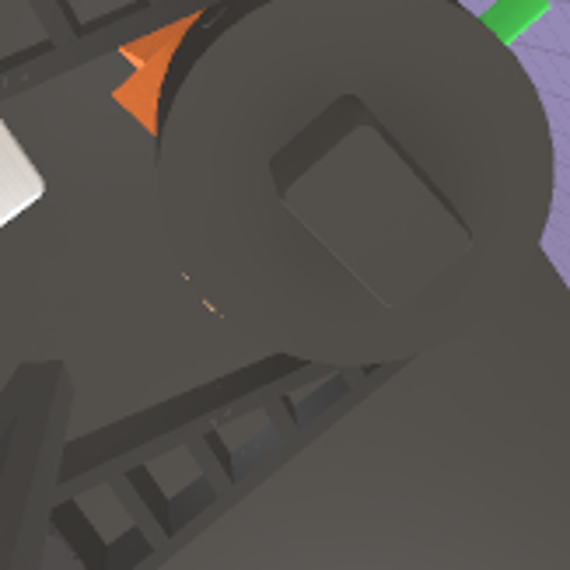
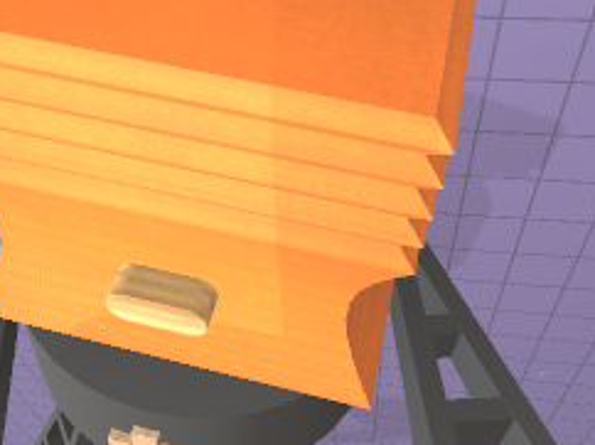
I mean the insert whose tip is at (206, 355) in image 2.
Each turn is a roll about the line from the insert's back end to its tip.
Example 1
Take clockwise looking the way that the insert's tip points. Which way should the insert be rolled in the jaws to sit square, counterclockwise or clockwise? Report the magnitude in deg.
counterclockwise, 18°
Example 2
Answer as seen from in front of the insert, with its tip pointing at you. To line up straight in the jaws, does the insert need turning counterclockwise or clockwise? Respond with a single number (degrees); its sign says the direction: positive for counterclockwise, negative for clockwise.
-18
